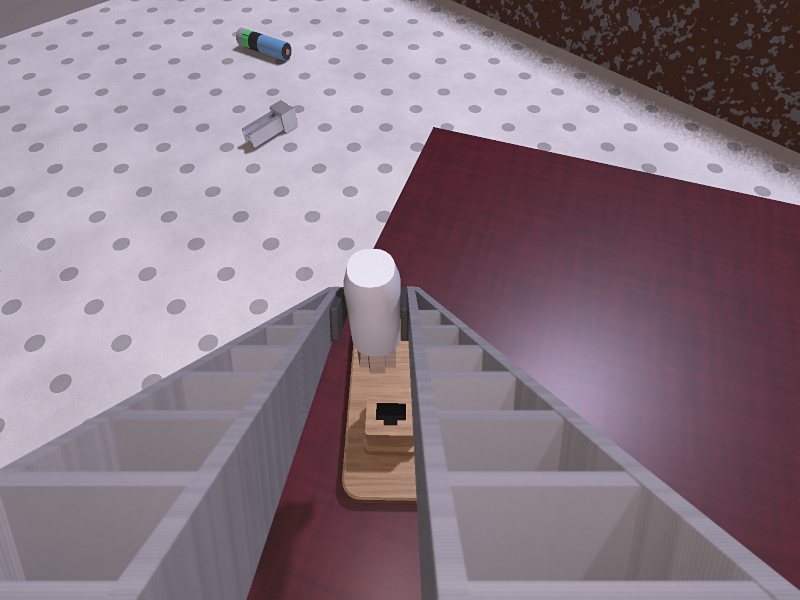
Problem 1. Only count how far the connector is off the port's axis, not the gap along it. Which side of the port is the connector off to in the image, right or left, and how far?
Left, 3.5 mm

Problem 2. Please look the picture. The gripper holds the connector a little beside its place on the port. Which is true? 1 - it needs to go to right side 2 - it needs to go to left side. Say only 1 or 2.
1

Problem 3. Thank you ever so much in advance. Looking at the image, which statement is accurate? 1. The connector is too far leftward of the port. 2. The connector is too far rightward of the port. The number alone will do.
1
